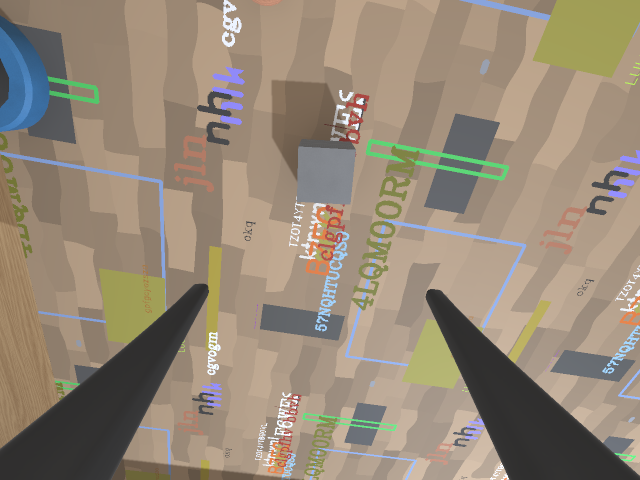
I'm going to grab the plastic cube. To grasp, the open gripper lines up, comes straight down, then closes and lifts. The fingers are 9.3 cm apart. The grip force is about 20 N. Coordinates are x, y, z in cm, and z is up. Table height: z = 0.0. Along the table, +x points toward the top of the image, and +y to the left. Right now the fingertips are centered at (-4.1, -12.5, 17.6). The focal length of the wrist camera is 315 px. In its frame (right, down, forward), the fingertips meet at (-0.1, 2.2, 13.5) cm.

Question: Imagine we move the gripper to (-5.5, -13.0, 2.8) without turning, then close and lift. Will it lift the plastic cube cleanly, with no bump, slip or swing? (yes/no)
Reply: no

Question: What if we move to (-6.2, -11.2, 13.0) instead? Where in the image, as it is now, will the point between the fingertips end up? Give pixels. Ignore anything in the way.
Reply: (296, 276)

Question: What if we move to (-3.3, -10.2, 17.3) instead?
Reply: (261, 270)
